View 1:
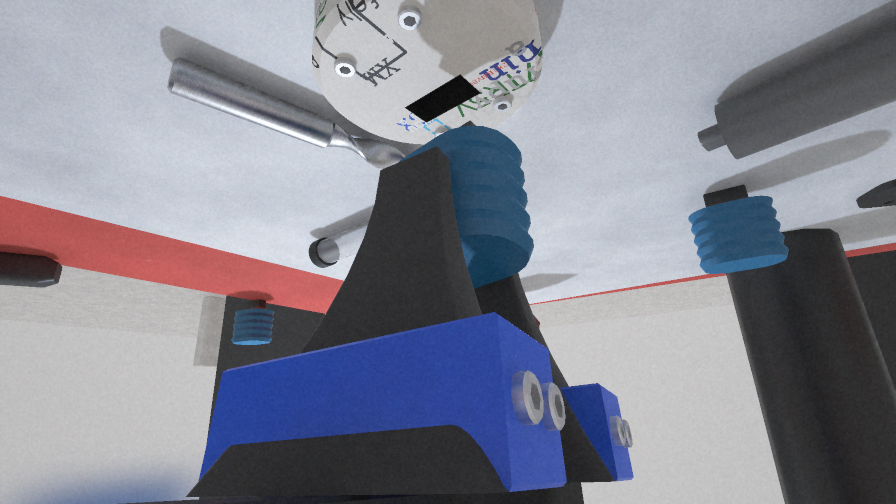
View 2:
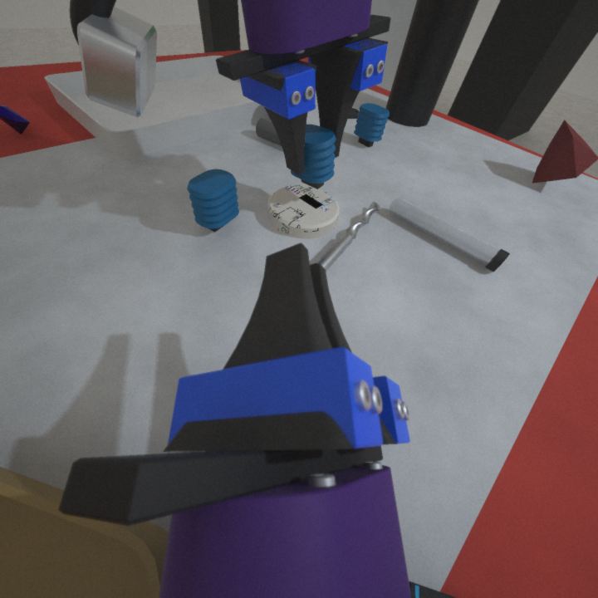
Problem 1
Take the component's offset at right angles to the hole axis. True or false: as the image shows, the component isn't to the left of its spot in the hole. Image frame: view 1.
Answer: True
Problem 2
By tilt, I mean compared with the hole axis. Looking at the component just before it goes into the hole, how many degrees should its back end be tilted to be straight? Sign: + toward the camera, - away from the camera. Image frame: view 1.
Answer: -9°
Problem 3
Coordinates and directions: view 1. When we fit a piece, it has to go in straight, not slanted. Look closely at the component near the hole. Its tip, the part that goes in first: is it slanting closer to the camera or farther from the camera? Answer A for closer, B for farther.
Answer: B
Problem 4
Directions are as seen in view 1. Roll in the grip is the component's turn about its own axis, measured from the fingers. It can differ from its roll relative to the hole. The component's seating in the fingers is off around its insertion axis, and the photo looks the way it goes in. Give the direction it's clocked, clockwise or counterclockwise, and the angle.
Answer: counterclockwise, 11°
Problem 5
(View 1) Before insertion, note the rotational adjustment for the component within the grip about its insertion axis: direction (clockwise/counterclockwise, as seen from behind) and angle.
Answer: Clockwise, 11°
